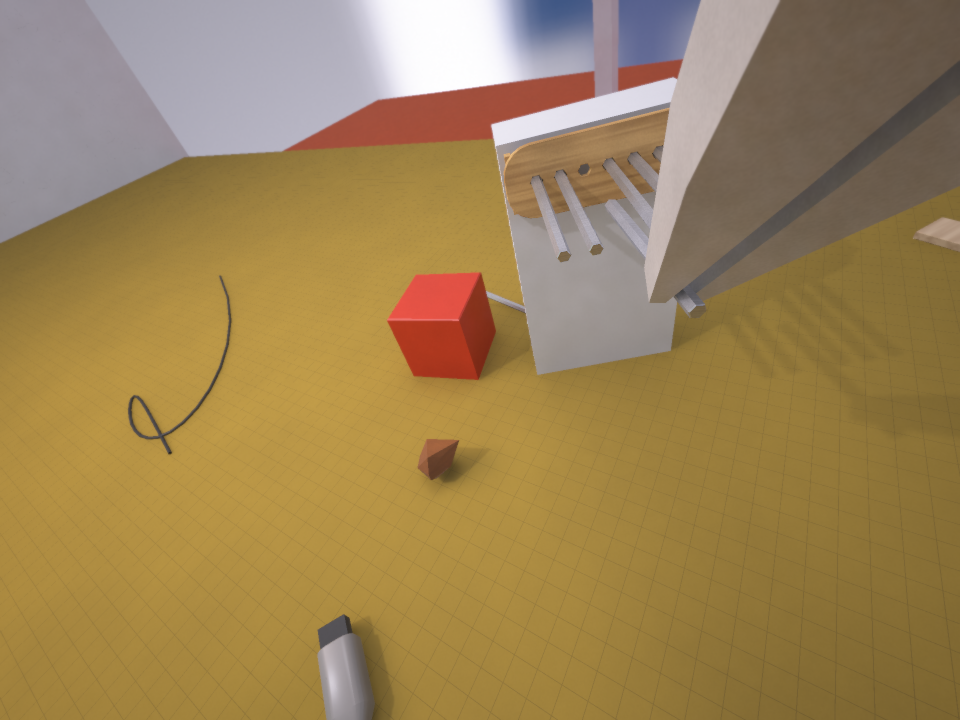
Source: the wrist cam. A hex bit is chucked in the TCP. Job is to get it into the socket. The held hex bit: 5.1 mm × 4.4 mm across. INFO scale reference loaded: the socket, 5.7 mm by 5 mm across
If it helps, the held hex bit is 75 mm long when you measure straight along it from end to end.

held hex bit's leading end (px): [610, 204]
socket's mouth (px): [584, 170]
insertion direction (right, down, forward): [-0.04, -0.69, 0.73]
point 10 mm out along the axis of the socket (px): [589, 178]
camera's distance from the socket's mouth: 21.3 cm
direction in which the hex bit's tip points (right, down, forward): [-0.07, -0.66, 0.75]
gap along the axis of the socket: 34 mm
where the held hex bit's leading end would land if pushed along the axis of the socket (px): [590, 173]

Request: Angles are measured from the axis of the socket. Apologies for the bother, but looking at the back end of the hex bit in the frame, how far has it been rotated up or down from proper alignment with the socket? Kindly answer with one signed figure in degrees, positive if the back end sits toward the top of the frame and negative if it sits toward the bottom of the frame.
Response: +2°

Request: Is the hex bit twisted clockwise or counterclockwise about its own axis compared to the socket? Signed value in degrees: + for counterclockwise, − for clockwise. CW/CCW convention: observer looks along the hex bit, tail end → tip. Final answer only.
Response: -12

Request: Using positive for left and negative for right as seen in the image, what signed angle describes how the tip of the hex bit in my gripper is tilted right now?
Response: 2°

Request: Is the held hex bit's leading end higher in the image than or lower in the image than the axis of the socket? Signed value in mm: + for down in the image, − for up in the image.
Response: +2
